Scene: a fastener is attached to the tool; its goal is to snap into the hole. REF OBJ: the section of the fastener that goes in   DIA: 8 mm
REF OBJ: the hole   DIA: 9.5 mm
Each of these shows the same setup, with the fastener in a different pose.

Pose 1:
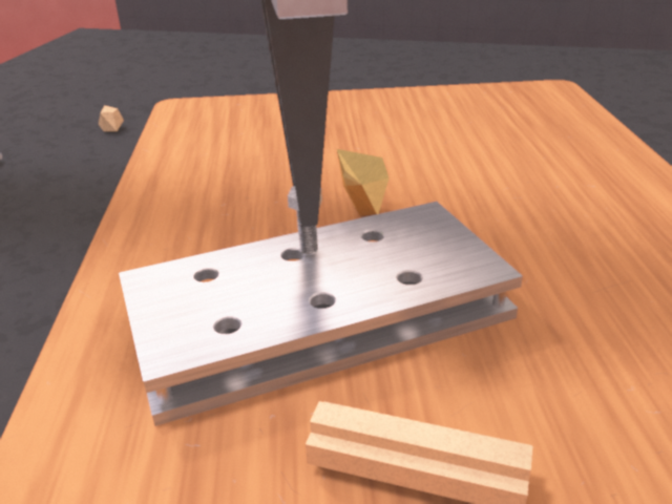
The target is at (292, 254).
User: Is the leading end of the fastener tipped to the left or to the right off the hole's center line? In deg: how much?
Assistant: Right, 1 degree
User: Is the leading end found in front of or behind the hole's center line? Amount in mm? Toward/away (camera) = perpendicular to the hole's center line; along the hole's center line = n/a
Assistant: Behind, 0.7 mm

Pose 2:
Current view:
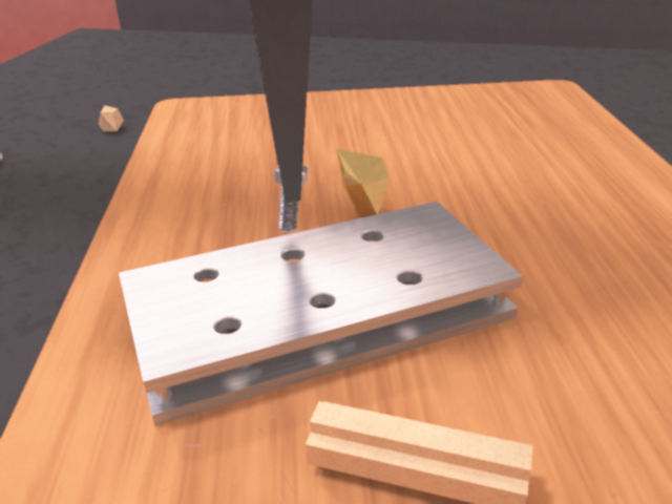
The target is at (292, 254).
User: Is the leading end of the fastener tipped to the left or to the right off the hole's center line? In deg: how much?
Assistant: Left, 7 degrees
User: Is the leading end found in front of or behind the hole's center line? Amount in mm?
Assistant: Behind, 12.8 mm

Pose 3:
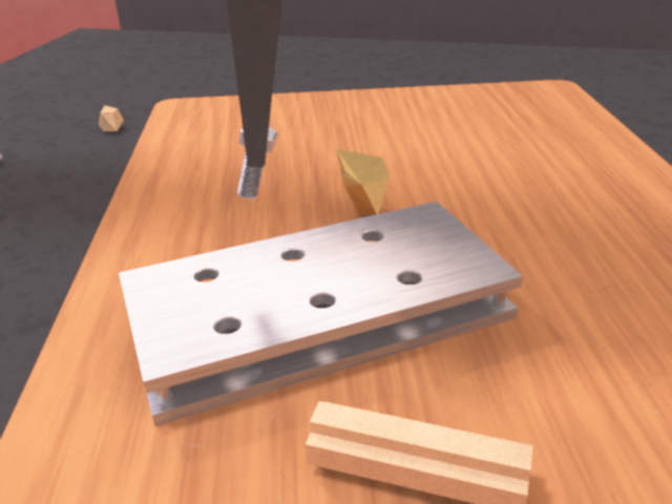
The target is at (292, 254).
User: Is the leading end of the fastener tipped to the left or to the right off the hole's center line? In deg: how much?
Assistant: Left, 15 degrees

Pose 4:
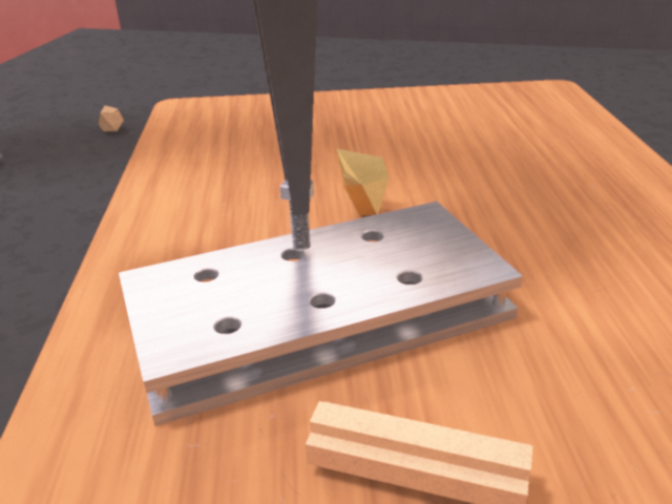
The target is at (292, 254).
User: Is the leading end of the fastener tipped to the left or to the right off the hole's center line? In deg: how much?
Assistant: Right, 1 degree
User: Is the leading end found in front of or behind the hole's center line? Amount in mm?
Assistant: Behind, 0.7 mm

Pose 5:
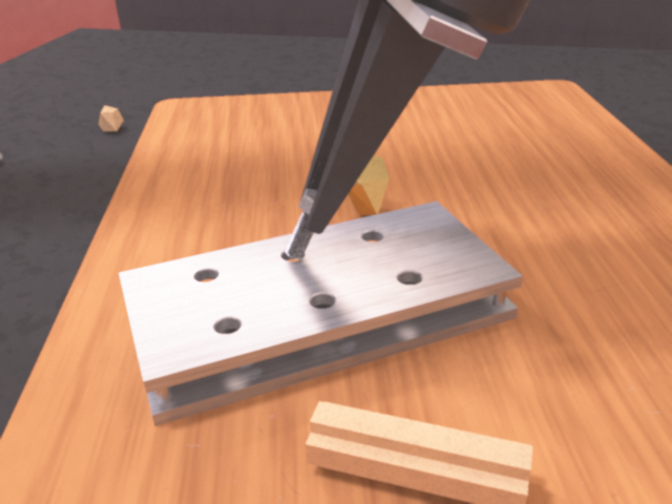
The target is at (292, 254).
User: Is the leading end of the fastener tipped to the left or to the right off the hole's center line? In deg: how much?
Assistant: Left, 25 degrees
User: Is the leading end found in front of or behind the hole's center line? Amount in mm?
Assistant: In front, 2.3 mm

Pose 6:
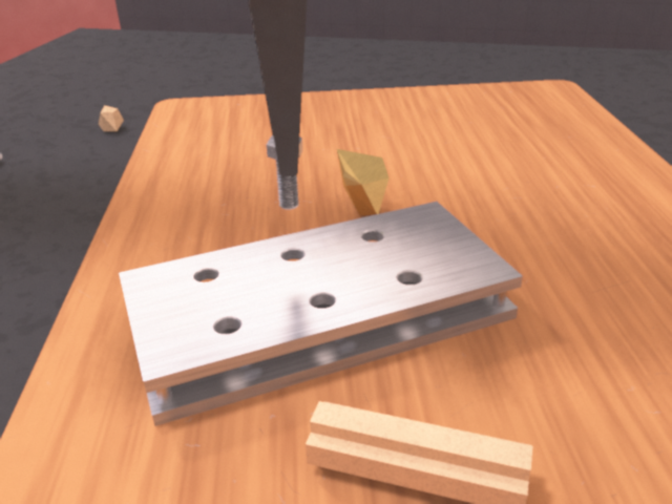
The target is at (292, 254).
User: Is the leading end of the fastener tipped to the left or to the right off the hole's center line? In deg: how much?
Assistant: 0 degrees
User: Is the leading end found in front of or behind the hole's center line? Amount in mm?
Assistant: 0.0 mm
